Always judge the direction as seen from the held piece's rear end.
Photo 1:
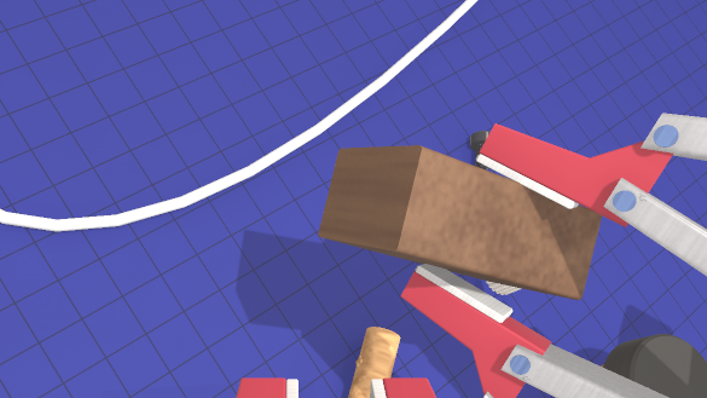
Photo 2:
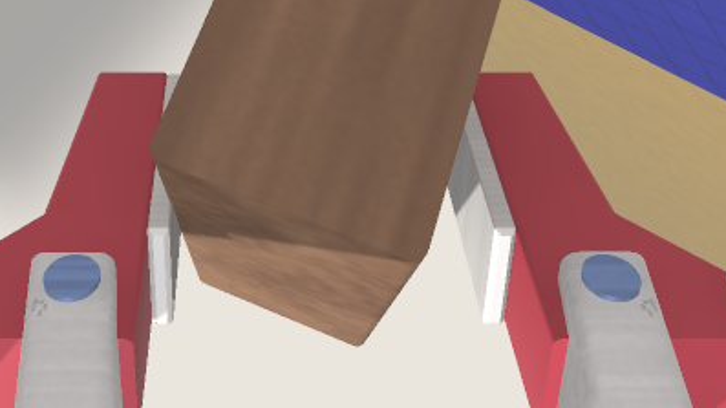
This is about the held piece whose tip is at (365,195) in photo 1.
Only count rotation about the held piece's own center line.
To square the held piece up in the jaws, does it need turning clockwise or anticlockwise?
Anticlockwise
